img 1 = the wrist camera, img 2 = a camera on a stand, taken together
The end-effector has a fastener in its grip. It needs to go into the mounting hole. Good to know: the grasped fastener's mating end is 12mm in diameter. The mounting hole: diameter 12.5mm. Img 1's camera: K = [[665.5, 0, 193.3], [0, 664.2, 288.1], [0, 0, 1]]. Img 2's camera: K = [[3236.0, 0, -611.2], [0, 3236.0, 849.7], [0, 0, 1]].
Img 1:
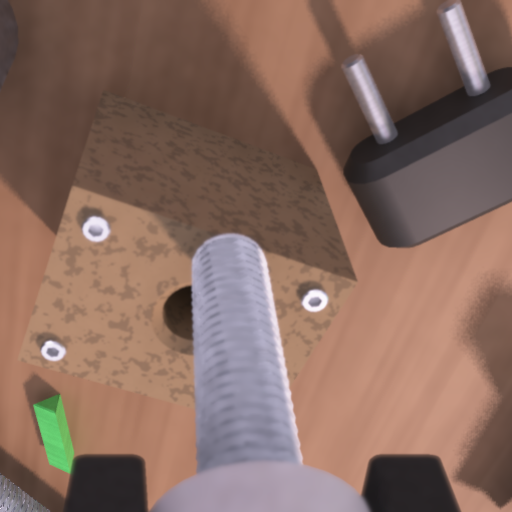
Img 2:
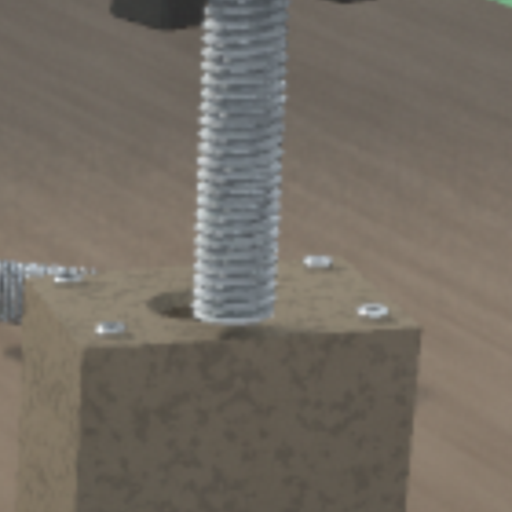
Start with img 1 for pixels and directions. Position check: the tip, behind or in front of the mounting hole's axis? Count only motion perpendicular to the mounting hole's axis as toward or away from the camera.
in front
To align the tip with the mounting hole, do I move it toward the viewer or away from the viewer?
away
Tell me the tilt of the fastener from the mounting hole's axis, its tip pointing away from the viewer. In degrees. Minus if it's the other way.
-1
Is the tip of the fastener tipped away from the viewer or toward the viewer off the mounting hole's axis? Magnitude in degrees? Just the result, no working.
toward, 1°
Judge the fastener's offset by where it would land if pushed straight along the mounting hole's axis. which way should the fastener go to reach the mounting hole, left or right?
left
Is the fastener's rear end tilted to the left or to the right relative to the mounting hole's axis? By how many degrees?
right, 1°
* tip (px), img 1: [228, 263]
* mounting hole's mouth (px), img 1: [197, 320]
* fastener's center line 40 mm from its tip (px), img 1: [249, 462]
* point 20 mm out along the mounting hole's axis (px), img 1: [198, 401]
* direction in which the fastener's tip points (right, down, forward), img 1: [-0.01, -0.59, 0.81]
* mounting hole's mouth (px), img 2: [202, 304]
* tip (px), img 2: [233, 314]
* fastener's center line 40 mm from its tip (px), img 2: [245, 36]
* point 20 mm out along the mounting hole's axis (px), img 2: [210, 172]
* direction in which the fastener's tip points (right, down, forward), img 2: [0.07, 0.90, 0.43]
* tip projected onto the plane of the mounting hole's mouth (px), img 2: [232, 333]
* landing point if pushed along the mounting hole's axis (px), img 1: [227, 253]
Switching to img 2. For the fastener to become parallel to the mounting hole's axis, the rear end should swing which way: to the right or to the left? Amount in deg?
right, 1°
